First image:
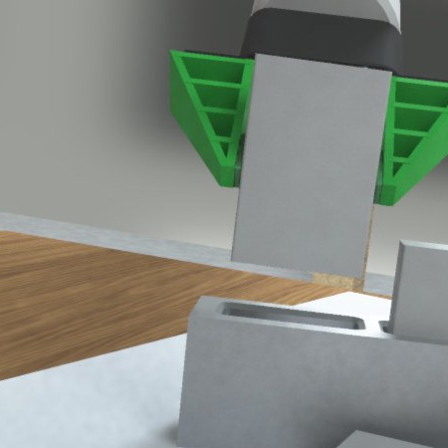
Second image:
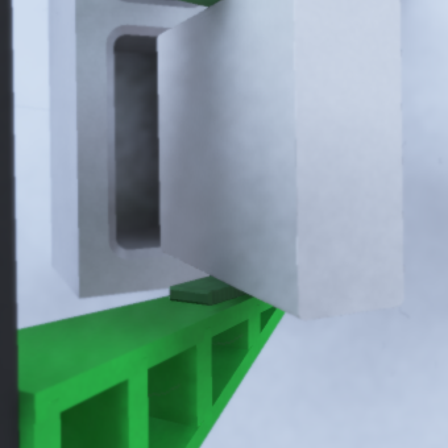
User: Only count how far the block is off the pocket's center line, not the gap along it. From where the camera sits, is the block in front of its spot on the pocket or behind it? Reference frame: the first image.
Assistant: in front
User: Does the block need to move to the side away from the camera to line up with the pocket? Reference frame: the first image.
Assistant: Yes
